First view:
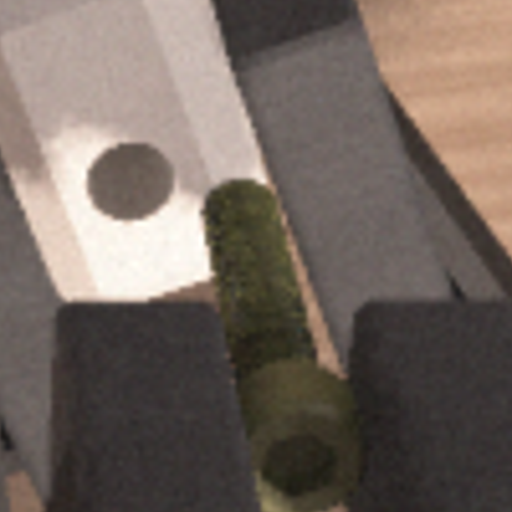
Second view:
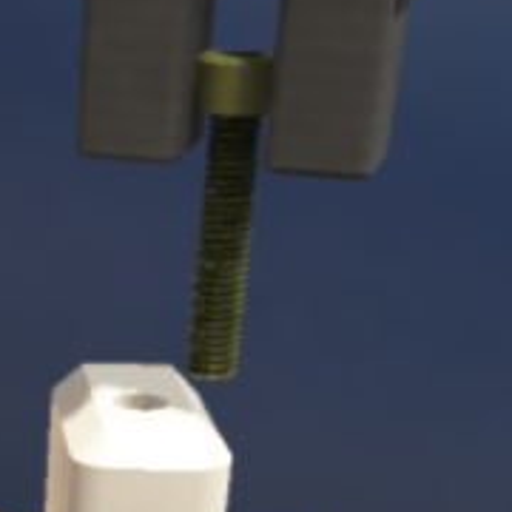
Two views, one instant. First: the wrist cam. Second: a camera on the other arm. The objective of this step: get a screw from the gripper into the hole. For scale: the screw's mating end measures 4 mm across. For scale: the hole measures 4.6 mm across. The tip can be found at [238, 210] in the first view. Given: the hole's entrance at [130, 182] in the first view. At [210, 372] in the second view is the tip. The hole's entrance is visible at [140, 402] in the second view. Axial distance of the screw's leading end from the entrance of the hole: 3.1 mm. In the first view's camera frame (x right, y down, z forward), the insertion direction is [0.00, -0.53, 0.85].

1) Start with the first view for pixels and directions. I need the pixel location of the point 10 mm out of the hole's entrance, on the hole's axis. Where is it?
[147, 279]
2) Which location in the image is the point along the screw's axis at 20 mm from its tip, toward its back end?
[289, 425]
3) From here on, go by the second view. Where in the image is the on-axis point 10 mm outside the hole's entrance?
[151, 275]
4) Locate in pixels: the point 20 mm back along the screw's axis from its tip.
[237, 101]
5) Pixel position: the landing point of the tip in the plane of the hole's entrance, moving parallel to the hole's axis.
[206, 411]
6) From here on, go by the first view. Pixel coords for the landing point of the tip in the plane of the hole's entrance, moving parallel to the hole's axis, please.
[231, 181]
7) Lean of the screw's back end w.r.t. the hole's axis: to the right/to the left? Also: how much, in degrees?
0 degrees
